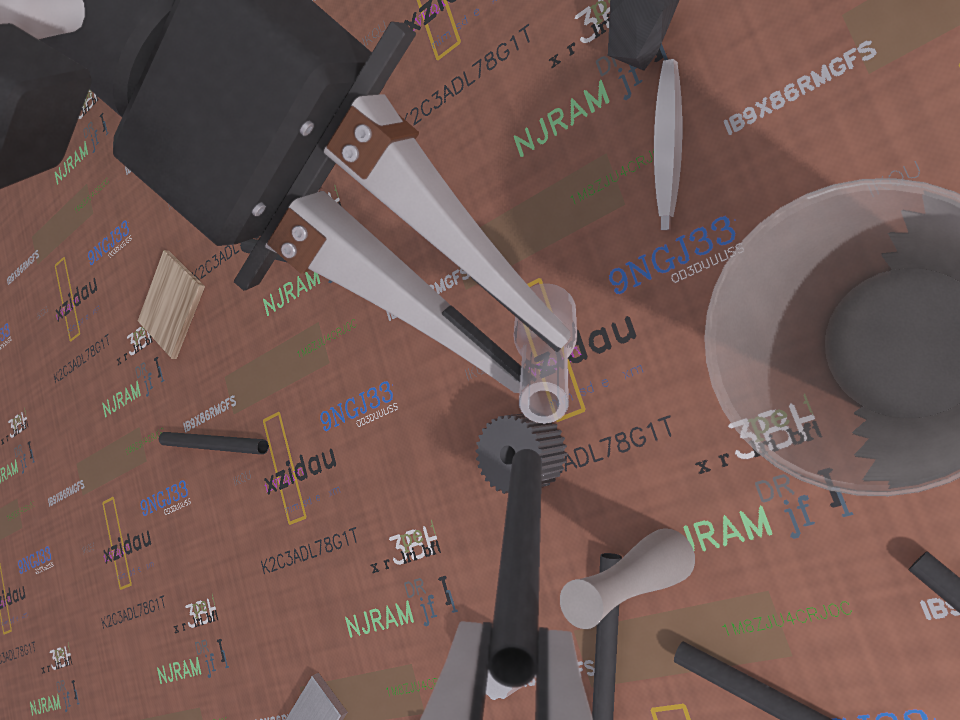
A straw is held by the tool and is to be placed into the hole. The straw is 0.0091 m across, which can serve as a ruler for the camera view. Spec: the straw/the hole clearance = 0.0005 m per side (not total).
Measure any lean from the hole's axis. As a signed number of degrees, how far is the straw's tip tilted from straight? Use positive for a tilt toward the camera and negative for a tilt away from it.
-16°
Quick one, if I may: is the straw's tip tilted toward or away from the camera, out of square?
Away
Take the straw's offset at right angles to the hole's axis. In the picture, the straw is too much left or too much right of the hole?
Too much left
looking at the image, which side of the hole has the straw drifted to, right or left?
left
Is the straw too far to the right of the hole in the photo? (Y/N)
N
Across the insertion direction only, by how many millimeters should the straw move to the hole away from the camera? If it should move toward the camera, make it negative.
-7.0 mm
